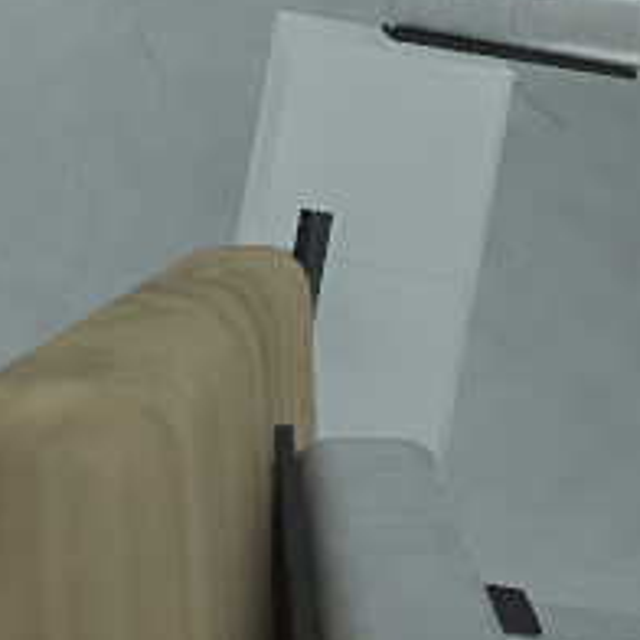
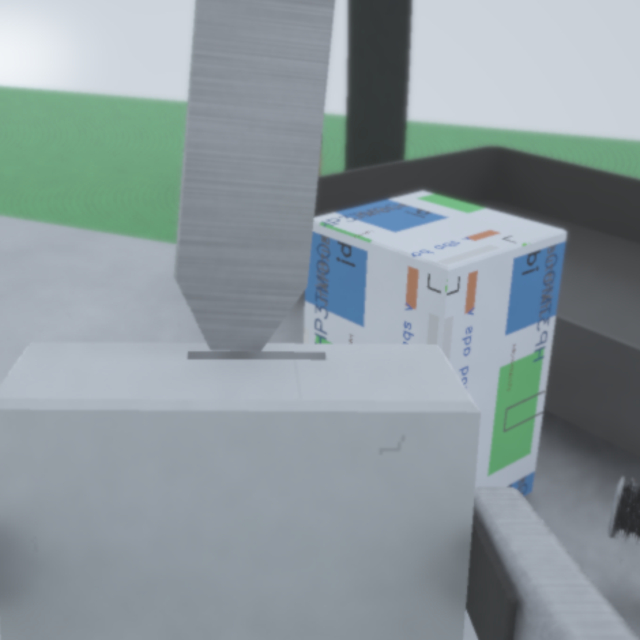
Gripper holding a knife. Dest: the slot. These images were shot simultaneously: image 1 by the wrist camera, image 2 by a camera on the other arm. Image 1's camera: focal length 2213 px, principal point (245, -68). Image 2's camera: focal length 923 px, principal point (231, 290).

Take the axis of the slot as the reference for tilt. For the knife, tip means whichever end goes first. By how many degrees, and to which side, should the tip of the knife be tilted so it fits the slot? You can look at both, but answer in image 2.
5° to the right
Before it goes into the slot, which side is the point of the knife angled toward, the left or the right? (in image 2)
It's angled toward the left.
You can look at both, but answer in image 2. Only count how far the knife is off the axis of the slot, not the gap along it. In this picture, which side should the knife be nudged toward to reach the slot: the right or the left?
It should be nudged toward the right.
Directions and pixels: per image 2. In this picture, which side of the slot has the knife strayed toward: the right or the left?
It has strayed toward the left.
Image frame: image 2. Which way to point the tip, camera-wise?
Away from the camera.
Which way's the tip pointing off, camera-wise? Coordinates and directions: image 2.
Toward the camera.
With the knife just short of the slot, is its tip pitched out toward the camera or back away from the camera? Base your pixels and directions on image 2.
Out toward the camera
